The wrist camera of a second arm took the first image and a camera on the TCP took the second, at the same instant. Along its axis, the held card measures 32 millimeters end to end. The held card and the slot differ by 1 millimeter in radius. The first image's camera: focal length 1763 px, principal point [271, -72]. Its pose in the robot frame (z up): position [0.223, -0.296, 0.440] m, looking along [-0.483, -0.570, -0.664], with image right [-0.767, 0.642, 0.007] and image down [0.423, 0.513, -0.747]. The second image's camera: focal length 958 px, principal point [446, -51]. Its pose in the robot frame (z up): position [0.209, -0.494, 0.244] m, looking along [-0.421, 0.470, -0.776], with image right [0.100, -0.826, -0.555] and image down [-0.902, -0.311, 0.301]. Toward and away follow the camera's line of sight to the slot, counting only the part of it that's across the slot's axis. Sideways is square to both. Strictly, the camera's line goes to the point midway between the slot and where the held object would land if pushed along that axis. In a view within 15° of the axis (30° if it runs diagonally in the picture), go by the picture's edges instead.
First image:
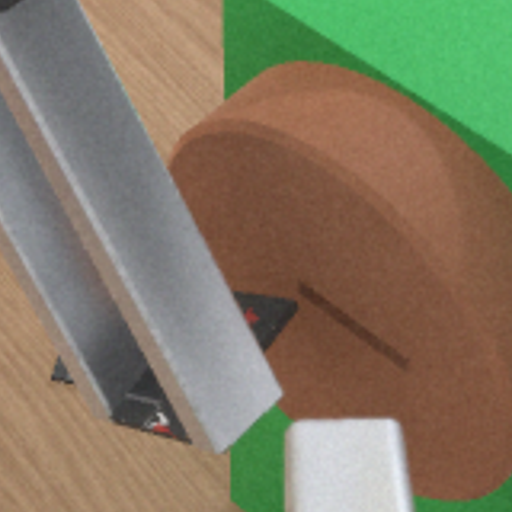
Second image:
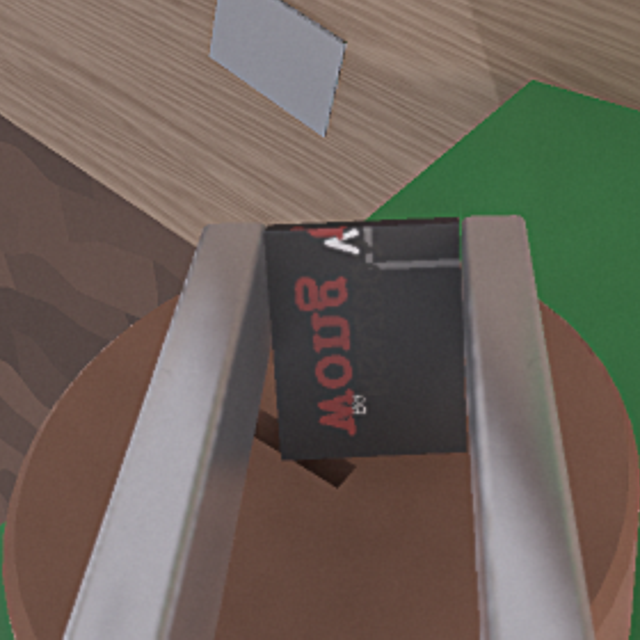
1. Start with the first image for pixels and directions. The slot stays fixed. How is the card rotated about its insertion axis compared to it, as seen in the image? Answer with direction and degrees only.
counterclockwise 35 degrees
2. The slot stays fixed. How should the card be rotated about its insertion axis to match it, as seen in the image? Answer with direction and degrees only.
clockwise 35 degrees
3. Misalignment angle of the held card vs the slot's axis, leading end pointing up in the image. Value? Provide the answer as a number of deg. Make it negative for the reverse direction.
9
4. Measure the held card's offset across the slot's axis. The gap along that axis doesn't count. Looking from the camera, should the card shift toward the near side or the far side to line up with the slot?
Near side
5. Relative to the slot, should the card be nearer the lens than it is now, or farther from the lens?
Nearer
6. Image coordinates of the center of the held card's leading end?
[256, 296]
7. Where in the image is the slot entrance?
[352, 325]
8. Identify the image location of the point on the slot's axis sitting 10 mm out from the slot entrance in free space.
[316, 360]
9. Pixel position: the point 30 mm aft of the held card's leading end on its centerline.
[156, 422]
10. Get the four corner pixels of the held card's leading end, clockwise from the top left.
[214, 287], [294, 298], [300, 307], [220, 294]
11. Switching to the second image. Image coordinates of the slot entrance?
[275, 433]
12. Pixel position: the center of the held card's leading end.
[375, 452]
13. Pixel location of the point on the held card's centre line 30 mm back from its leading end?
[363, 238]
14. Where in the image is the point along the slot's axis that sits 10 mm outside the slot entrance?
[270, 378]
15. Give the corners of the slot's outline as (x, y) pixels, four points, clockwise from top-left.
[200, 403], [221, 385], [357, 466], [337, 488]
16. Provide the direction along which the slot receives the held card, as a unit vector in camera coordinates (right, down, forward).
[0.02, 0.94, 0.35]
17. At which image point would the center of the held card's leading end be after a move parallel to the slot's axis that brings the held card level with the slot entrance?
[377, 489]
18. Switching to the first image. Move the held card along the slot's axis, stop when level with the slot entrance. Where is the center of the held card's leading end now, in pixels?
[280, 275]
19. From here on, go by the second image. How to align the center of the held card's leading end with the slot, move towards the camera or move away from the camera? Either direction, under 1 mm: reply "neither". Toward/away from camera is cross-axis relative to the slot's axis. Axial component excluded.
away
